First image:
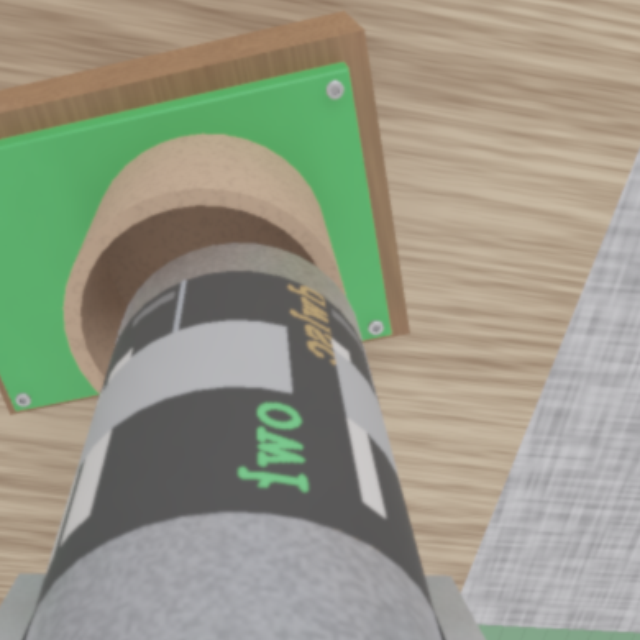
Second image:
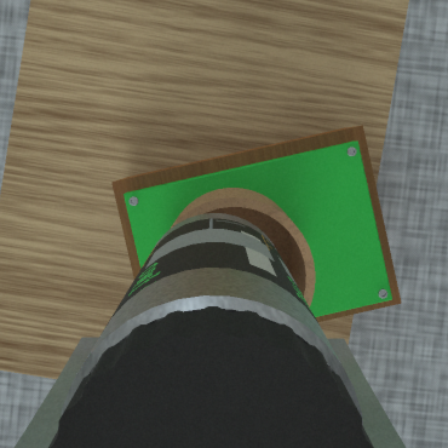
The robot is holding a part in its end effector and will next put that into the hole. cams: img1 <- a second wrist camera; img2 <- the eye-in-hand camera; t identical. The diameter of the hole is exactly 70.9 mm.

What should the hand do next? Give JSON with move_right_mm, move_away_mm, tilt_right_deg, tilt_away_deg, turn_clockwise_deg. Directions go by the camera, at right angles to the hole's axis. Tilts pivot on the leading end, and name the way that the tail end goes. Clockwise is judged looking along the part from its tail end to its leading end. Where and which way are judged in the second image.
{"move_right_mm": 9.4, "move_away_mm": 1.9, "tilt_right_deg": -1, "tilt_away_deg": 0, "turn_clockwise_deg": 0}
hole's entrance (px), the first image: (206, 322)
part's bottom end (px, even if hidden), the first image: (240, 350)
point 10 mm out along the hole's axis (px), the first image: (205, 340)
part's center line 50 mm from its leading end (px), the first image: (238, 473)
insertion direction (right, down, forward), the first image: [-0.04, -0.44, 0.90]
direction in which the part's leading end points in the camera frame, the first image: [-0.02, -0.44, 0.90]
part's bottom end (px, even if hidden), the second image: (214, 281)
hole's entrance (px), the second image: (234, 278)
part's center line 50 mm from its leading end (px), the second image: (214, 323)
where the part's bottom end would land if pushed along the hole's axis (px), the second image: (215, 274)
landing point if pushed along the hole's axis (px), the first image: (239, 328)

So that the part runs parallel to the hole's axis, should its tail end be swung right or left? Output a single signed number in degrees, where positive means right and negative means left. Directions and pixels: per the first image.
1
